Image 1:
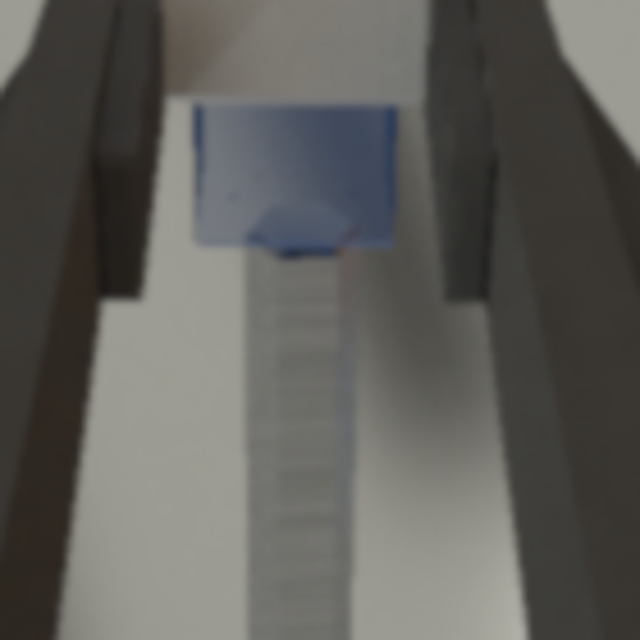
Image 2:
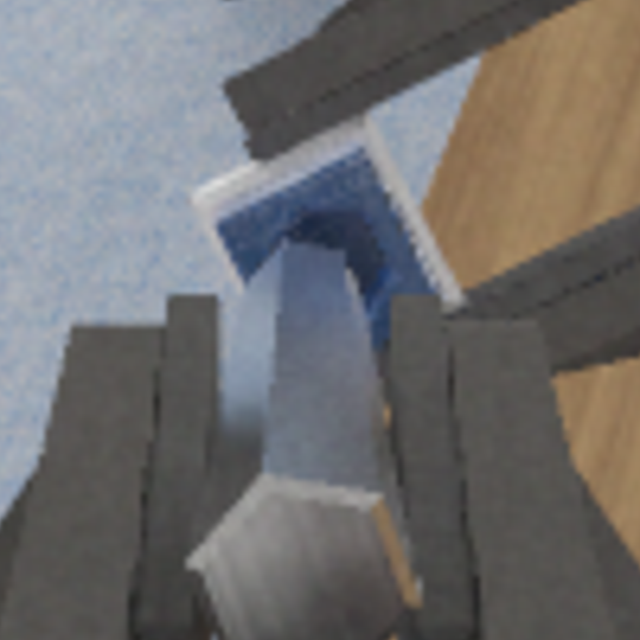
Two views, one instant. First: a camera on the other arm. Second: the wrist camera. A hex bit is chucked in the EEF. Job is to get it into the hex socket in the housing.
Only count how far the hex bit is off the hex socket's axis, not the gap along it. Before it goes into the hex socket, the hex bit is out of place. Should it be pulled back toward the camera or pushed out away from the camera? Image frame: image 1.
Pulled back
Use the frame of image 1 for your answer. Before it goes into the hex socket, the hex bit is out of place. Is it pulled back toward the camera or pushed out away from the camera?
Pushed out
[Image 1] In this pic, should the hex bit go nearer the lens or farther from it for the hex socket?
Nearer
